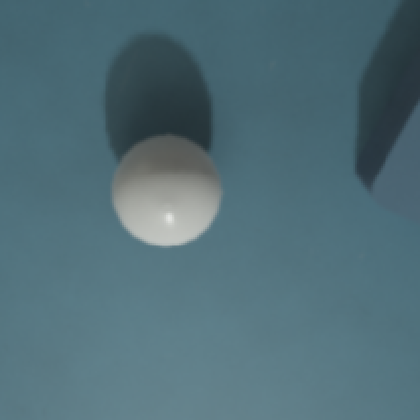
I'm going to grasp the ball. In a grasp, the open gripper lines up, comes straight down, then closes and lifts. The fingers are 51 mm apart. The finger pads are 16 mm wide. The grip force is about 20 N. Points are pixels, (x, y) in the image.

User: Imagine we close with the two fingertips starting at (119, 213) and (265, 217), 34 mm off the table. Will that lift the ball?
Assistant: No
